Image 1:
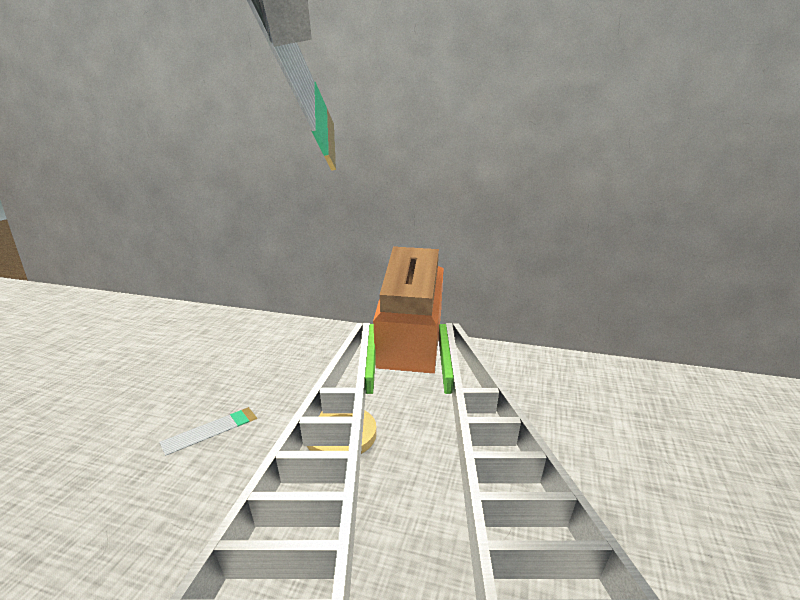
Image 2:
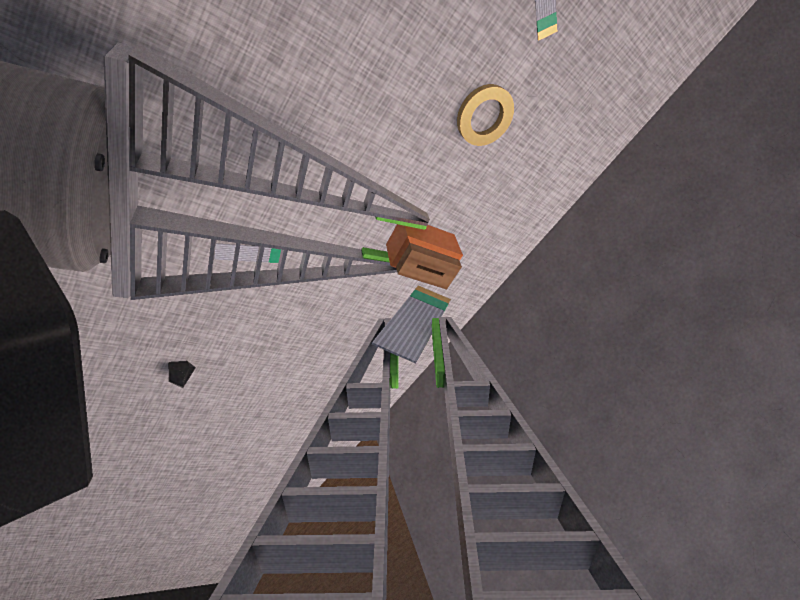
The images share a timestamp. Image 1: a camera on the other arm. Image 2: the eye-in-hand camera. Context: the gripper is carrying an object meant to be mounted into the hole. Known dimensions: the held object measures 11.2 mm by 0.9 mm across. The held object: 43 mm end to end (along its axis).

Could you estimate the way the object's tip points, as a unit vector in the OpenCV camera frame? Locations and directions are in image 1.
[0.20, 0.40, 0.90]
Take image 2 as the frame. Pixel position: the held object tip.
(434, 293)
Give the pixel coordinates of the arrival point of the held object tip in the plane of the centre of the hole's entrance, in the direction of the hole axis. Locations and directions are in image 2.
(415, 232)
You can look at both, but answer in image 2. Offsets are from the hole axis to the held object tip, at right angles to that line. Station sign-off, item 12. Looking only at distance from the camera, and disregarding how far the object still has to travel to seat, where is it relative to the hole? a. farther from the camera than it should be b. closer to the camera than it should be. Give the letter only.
b
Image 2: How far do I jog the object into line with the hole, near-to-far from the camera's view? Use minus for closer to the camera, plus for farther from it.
+19.1 mm
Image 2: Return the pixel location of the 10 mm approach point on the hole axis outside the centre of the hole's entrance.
(435, 286)
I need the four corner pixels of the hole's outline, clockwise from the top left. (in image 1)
(410, 257), (416, 258), (411, 283), (405, 283)
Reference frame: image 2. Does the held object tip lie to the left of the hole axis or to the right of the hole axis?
left
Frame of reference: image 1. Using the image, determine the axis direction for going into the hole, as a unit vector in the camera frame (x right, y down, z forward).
[0.01, 0.81, 0.59]
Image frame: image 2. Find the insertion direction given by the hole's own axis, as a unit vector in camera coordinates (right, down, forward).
[-0.14, -0.65, 0.75]
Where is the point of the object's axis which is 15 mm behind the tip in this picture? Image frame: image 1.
(302, 81)
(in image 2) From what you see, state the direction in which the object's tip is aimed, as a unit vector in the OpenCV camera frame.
[0.28, -0.33, 0.90]
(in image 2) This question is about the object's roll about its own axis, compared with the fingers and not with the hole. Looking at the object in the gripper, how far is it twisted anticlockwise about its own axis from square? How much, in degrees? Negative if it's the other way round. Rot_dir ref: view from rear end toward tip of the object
-20
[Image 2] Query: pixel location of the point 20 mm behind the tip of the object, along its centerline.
(418, 316)
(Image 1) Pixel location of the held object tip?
(332, 146)
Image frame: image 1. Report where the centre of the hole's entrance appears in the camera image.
(411, 270)
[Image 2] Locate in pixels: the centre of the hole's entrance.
(430, 270)
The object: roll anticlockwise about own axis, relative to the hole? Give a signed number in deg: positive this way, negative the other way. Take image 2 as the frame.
10
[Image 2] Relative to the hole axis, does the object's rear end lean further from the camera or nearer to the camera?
nearer
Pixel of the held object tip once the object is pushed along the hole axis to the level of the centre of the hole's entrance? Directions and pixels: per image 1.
(346, 298)
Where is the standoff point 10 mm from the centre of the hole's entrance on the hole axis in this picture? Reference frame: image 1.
(411, 234)
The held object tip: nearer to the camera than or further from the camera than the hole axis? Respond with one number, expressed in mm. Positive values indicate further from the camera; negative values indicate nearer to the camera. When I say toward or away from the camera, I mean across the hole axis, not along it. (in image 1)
-10.8
